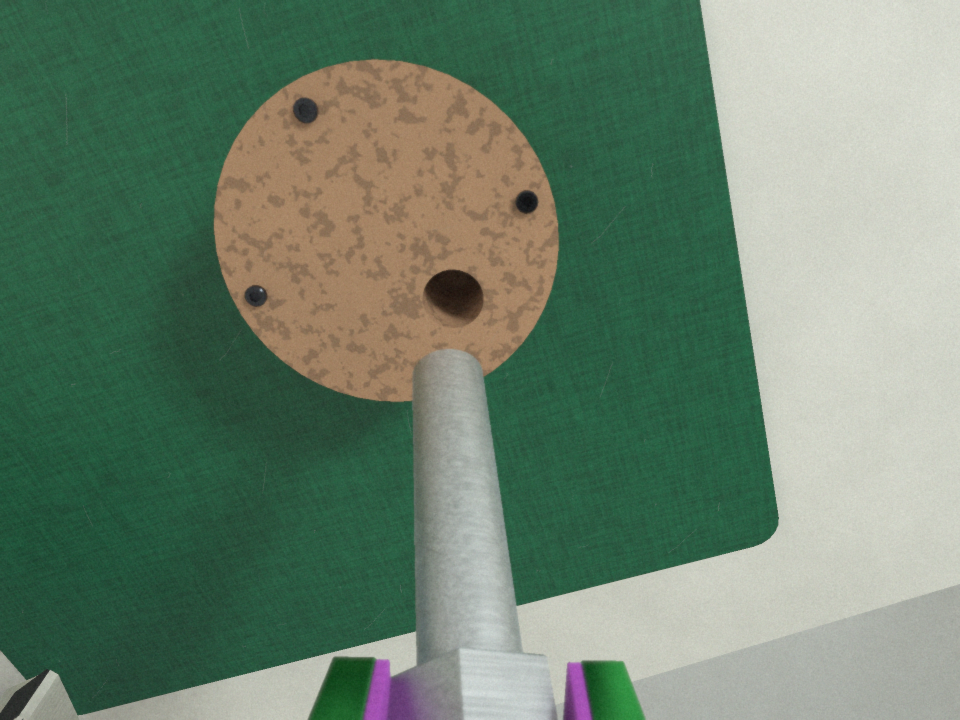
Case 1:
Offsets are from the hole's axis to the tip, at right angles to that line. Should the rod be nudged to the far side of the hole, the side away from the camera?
No
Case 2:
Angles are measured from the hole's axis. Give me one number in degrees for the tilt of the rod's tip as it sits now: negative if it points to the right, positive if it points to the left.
+6°
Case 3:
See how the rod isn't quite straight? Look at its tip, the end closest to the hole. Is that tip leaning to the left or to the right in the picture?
Left
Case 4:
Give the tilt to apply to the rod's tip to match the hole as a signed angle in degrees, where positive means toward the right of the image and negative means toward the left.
+6°
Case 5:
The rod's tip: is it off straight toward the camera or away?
Toward, by 17°.
